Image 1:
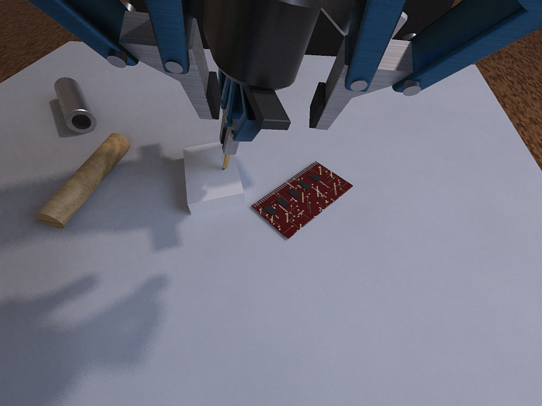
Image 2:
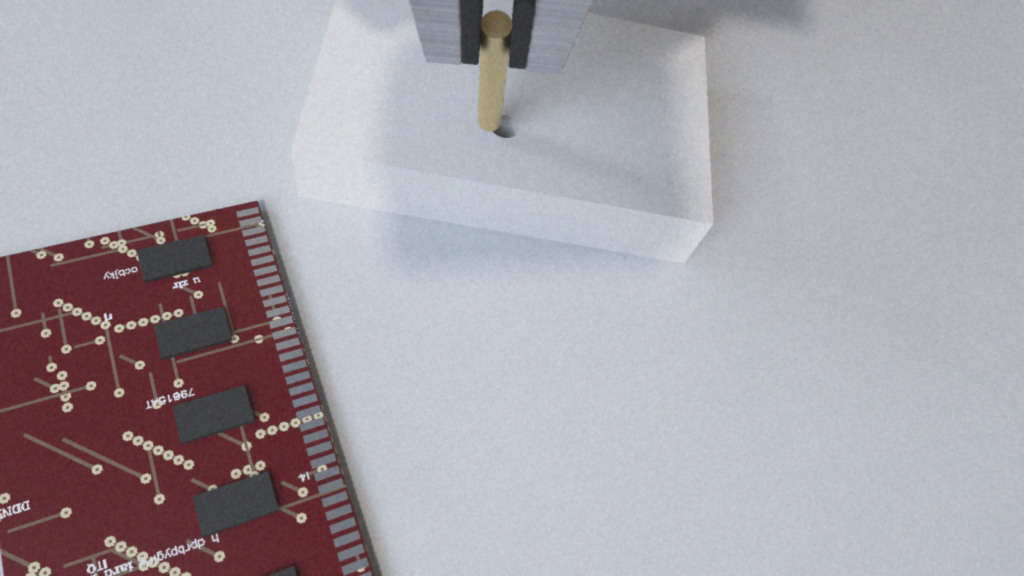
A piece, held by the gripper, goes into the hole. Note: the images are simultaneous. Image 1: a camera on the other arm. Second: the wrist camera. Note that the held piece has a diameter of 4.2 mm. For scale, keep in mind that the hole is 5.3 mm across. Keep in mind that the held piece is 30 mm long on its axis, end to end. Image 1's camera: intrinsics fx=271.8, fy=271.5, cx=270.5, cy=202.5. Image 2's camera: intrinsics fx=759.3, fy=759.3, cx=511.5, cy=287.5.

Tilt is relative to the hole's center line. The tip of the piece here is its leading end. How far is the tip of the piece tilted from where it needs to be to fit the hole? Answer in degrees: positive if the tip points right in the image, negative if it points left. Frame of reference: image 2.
+3°
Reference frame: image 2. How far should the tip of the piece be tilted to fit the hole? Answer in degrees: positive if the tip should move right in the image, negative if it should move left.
-3°
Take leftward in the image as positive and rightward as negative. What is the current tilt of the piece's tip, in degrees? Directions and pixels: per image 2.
-3°
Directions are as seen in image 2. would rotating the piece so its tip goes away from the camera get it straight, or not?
no
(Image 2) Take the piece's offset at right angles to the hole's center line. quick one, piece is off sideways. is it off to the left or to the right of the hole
to the left
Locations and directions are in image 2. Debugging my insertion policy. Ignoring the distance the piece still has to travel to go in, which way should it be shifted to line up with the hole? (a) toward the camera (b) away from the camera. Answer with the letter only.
b
